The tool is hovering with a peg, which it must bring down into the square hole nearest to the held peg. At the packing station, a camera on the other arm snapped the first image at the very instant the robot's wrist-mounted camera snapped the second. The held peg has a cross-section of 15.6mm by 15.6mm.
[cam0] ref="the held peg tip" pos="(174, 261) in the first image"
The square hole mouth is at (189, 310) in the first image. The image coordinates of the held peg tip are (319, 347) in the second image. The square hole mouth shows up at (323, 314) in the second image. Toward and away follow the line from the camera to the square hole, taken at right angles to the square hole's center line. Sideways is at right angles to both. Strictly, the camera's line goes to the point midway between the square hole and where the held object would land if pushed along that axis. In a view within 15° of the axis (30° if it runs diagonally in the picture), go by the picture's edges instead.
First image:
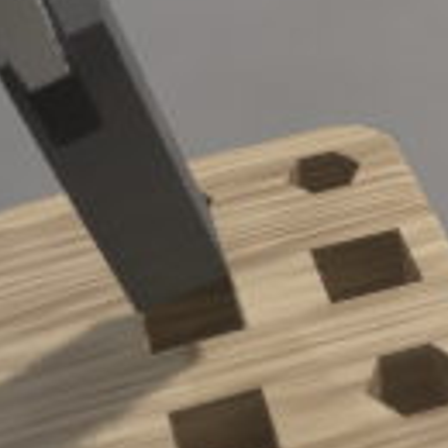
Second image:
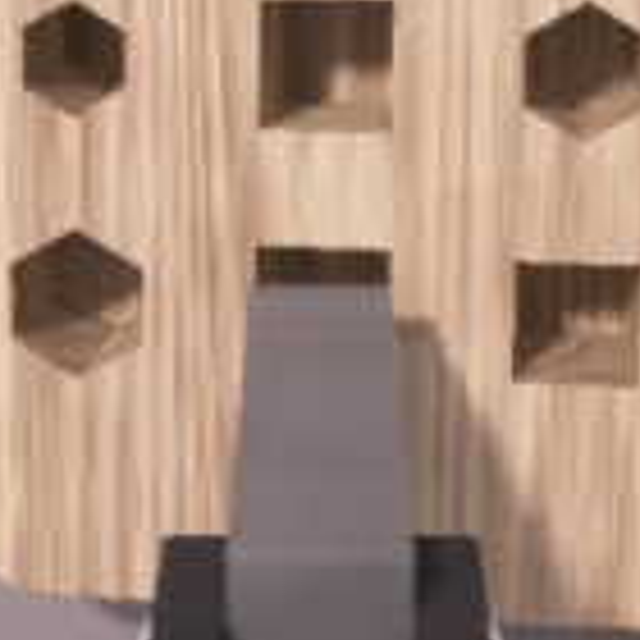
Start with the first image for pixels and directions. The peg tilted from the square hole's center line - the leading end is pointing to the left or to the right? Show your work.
Leading end at (174, 261)
20 mm back along its center line: (125, 171)
If it were straight, that would be at (149, 154)
The difference has a component of 26.6 px to the left
At about 6.79 px/mm, that's 26.6 / 6.79 = 3.9 mm
Its back end leans asin(3.9 / 20) = 11° that way, so its leading end points to the right
=> right
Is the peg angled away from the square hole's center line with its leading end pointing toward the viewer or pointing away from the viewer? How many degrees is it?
6° away
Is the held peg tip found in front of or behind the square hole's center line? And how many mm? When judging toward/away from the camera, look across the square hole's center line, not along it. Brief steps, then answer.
The first image: leading end at (174, 261), square hole at (189, 310)
The second image: leading end at (319, 347), square hole at (323, 314)
Let g be the gap along the axis, d the offset away from the first image's camera, and s the offset to the right in the first image
s ≈ -0.5 mm
In the first image it looks 8.0 mm out along the axis: 0.79 g + 0.61 d = 8.0
In the second image it looks 0.9 mm across the axis (right is positive): -0.95 d - 0.31 s = 0.9
Solving: g = 10.7 mm, d = -0.8 mm
=> 0.8 mm in front
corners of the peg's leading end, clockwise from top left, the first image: (122, 249), (210, 210), (230, 274), (137, 314)
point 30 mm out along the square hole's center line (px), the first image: (153, 155)
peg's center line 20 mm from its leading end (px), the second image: (319, 445)
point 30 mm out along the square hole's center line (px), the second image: (291, 401)
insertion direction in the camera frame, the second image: [0.11, -0.16, 0.98]
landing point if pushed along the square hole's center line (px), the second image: (329, 318)
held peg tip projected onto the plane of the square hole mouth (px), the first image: (187, 314)
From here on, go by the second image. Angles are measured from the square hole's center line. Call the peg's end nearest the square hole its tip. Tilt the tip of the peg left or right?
Right
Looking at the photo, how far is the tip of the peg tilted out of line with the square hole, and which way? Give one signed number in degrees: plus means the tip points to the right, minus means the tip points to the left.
-9°
